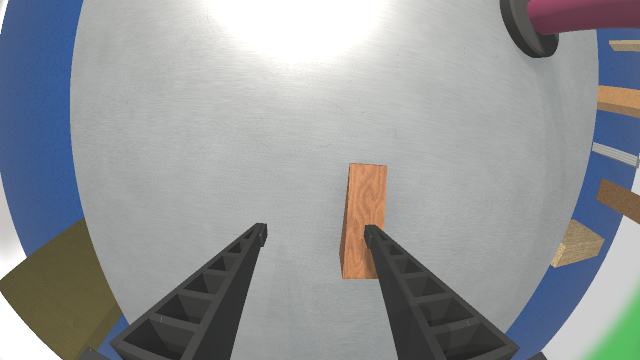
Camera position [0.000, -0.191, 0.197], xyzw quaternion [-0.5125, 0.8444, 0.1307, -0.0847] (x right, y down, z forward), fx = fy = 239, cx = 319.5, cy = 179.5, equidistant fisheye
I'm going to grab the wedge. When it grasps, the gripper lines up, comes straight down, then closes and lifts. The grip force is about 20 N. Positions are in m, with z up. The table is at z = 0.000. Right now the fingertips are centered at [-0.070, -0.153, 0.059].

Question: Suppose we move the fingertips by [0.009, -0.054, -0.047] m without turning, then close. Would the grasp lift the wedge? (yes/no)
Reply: no

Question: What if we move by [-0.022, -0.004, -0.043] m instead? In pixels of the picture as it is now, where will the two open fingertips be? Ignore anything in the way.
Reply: [294, 222] and [369, 223]

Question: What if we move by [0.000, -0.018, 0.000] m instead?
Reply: [290, 218] and [388, 219]

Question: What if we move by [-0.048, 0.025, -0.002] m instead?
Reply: [275, 286] and [357, 287]

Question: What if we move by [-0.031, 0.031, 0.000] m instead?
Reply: [256, 275] and [341, 278]

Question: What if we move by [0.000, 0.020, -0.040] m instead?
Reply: [256, 214] and [333, 216]

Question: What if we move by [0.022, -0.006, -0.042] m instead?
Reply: [269, 178] and [350, 180]

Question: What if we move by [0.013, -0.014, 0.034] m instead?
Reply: [263, 231] and [390, 232]

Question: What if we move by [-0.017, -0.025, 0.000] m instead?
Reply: [311, 234] and [404, 233]
